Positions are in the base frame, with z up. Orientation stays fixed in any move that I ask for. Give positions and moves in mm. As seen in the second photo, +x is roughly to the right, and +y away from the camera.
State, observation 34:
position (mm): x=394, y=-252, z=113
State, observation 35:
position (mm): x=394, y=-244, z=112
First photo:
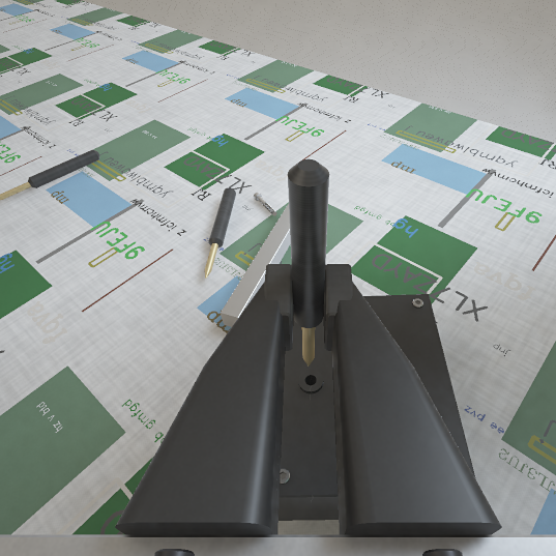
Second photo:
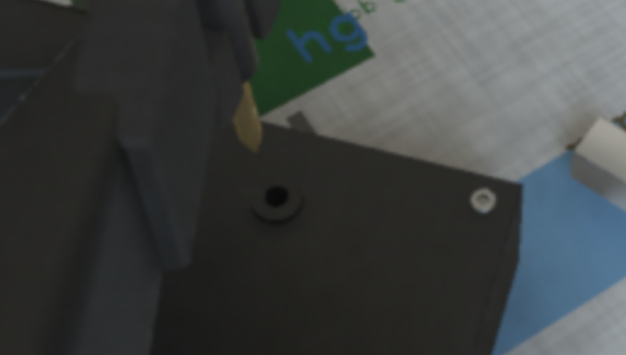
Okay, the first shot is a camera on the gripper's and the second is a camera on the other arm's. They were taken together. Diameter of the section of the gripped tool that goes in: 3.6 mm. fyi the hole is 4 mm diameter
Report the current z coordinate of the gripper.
112 mm

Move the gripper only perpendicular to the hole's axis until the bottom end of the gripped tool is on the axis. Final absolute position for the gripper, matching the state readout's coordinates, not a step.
x=396, y=-245, z=112
